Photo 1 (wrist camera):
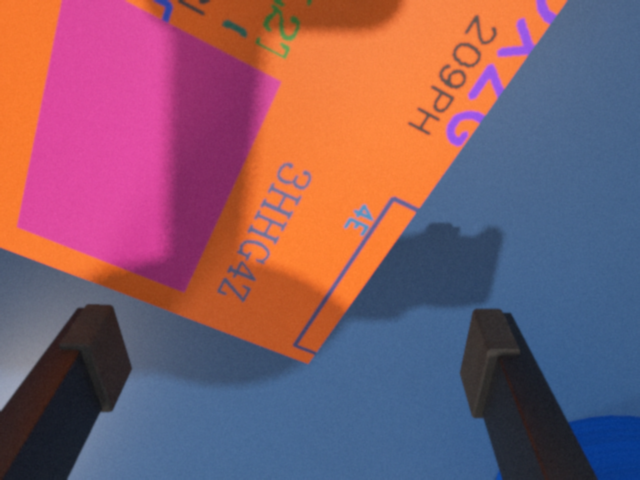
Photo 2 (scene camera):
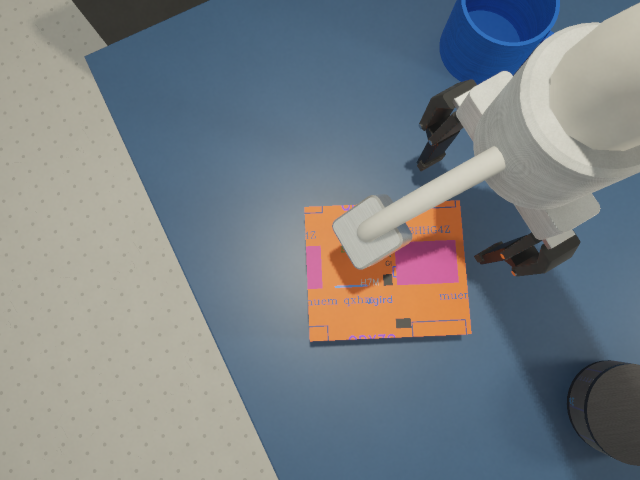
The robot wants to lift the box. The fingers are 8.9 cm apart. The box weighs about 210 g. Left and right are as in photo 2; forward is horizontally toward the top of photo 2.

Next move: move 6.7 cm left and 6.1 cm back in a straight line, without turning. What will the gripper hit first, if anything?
The box
